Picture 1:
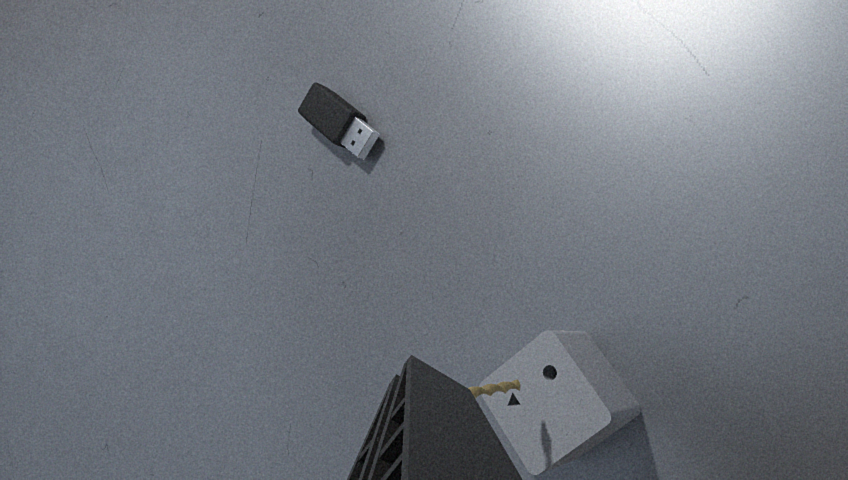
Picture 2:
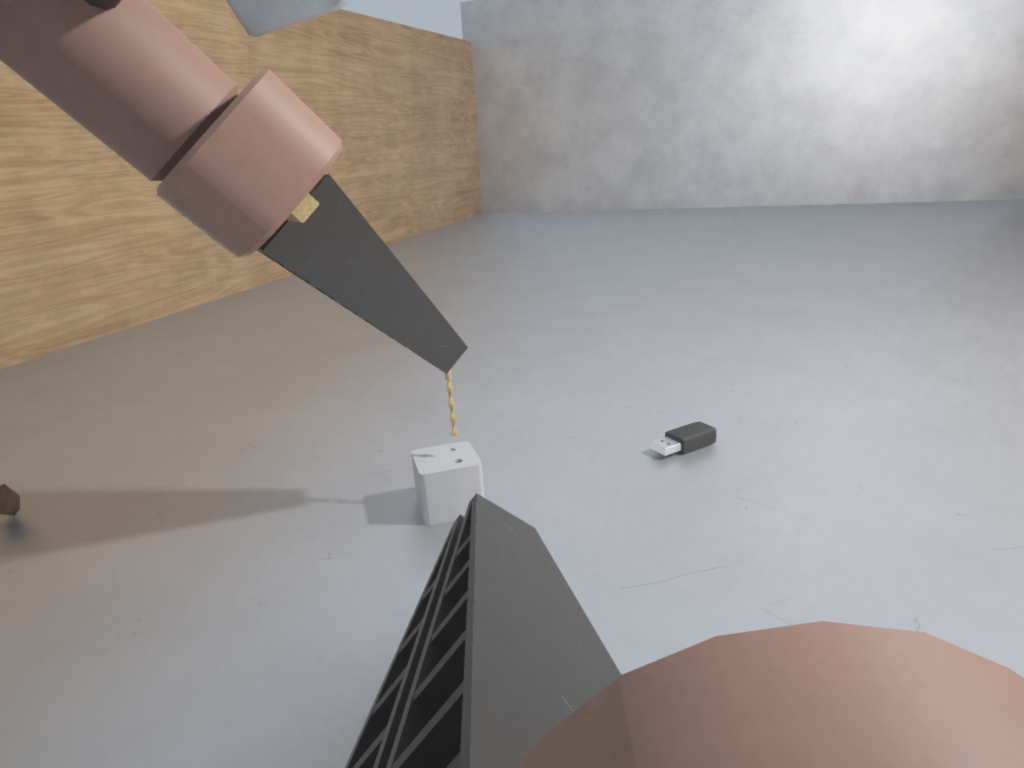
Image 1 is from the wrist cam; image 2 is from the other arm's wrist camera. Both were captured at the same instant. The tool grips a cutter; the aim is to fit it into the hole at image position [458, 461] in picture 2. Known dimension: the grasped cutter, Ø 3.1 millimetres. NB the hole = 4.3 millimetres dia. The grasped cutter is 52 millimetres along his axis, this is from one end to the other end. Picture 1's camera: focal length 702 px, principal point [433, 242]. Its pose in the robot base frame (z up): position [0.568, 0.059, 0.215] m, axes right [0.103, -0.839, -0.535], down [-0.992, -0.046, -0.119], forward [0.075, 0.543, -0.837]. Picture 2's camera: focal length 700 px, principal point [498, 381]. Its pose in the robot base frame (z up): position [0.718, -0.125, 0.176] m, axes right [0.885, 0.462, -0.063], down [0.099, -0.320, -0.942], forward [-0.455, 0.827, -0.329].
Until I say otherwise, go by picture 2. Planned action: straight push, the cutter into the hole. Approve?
No. Tilt the cutter's back end 2 degrees to the near side, pivoting on its leading end. Move the cutter 0.08 cm right and 0.52 cm to the near side. Then push it straight in.
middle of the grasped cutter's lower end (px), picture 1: [518, 385]
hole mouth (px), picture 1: [549, 372]
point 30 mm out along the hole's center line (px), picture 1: [501, 377]
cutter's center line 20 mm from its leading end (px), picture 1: [480, 391]
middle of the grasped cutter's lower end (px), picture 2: [454, 435]
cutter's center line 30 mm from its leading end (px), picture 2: [448, 376]
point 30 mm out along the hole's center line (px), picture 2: [453, 403]
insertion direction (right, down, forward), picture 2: [0.06, 0.94, 0.33]
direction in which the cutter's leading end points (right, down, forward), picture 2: [0.08, 0.95, 0.29]
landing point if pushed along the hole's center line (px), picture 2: [456, 456]
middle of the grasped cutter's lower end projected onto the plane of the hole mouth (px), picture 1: [535, 383]

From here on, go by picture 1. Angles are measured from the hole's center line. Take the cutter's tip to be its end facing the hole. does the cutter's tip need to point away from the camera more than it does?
yes
